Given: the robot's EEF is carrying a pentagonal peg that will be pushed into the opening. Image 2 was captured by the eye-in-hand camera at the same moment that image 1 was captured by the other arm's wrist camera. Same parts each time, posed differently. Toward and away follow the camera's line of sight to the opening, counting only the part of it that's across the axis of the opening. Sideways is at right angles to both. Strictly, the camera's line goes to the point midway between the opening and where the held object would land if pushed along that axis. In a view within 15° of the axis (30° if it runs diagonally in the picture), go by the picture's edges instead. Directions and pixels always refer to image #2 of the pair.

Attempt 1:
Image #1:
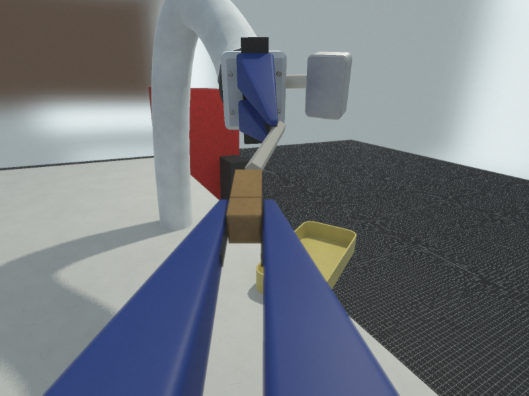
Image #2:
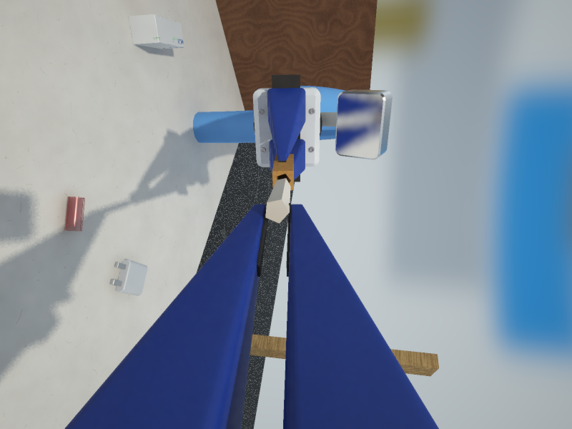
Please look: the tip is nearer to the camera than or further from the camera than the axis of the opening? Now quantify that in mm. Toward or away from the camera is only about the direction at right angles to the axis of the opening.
1.4 mm nearer
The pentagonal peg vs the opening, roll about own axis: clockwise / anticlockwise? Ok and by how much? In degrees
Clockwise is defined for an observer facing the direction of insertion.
6° clockwise
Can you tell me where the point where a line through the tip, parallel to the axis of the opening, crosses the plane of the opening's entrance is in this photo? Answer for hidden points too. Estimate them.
[283, 178]
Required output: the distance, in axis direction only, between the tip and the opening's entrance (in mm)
10.9

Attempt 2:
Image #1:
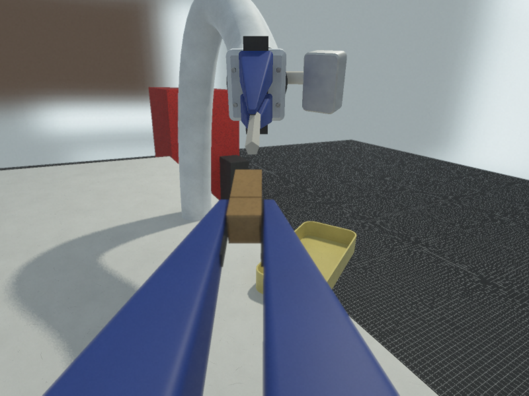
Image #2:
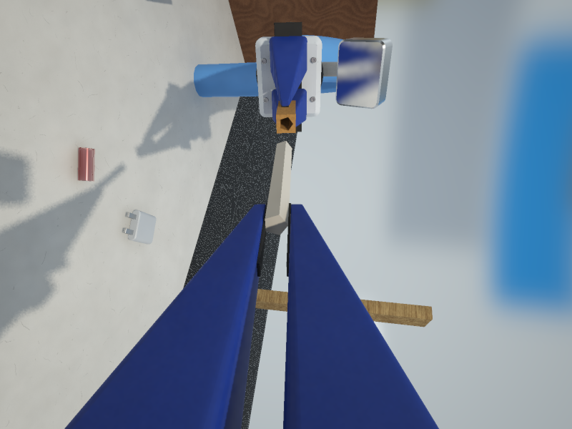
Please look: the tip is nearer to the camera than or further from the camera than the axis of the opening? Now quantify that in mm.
0.1 mm further
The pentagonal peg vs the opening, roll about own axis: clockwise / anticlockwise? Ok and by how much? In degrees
0°
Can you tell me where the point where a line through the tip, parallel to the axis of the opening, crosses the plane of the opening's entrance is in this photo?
[285, 124]
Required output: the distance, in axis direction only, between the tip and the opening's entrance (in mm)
39.3

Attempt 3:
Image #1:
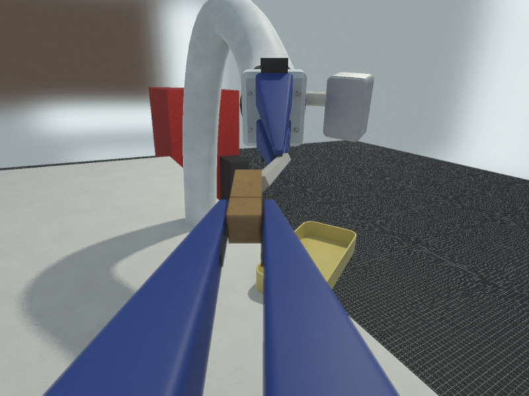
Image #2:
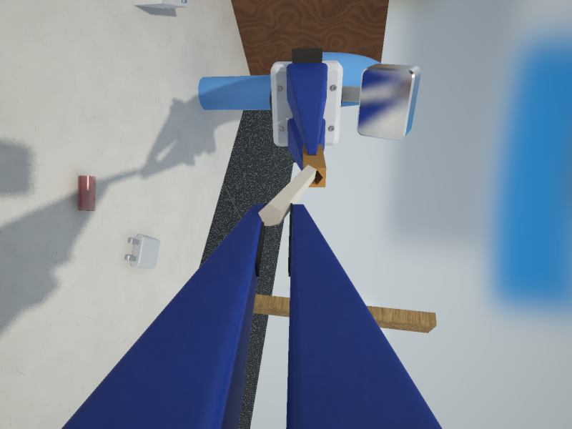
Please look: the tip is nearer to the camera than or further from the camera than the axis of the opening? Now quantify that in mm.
5.1 mm nearer
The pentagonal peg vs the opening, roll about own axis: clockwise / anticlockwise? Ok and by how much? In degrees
27° anticlockwise
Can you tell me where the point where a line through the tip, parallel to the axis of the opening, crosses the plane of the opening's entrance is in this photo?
[308, 169]
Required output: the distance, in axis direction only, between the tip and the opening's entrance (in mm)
4.3

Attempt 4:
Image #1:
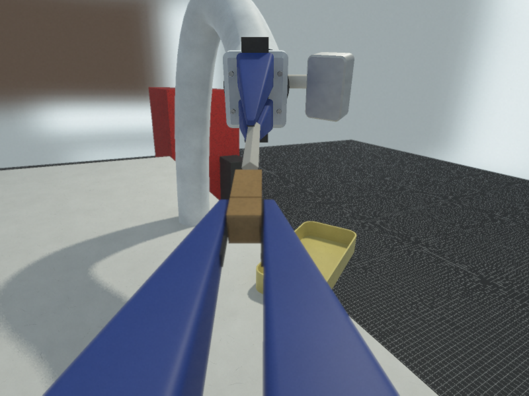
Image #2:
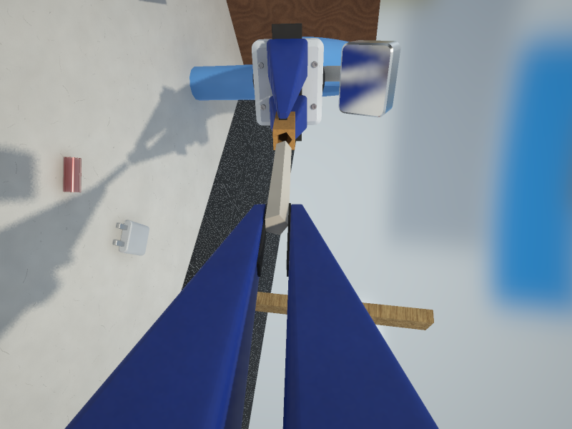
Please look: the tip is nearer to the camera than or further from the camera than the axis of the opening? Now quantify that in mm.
0.0 mm
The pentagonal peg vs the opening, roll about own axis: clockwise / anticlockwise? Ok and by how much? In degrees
0°
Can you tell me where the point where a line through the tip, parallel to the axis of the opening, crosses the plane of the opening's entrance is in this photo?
[283, 139]
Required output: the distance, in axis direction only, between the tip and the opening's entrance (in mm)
12.1

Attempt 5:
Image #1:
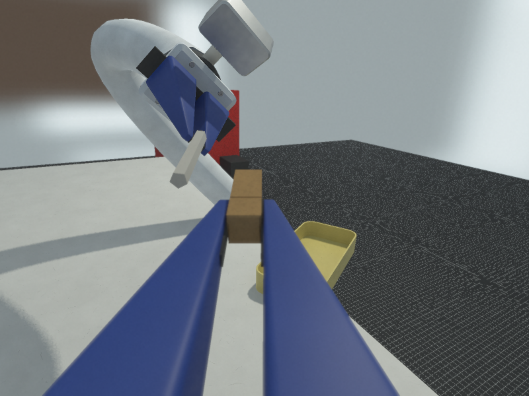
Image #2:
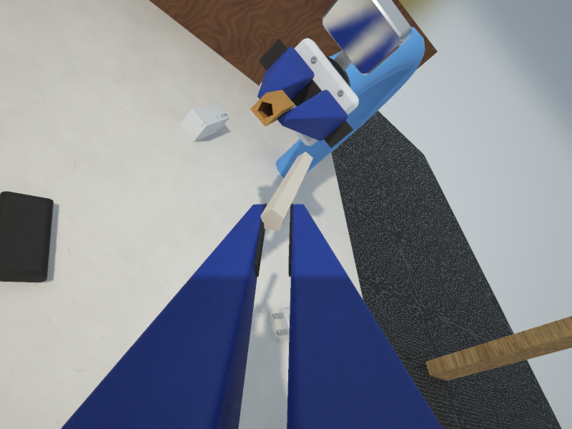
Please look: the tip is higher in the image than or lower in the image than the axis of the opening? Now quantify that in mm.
22.3 mm lower
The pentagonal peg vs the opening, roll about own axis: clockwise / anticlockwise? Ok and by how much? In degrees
27° clockwise
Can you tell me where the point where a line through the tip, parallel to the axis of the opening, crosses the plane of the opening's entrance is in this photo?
[305, 158]
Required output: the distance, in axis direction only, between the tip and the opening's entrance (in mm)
2.3

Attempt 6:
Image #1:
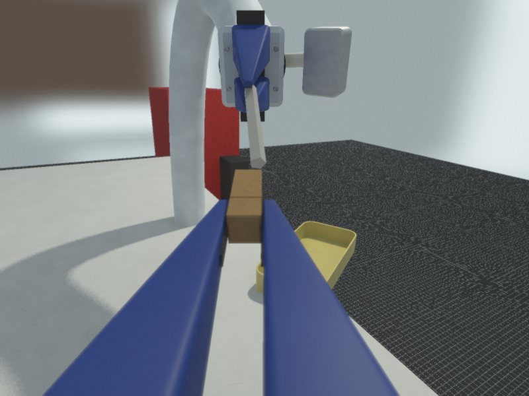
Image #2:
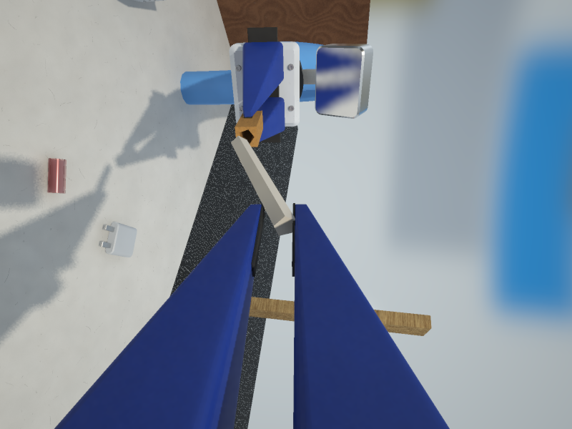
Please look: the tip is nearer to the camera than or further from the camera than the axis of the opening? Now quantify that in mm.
2.8 mm nearer
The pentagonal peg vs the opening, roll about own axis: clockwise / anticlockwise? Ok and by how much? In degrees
19° anticlockwise
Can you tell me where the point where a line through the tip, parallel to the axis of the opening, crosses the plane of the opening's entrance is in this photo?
[245, 130]
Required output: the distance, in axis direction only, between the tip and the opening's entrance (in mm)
20.6
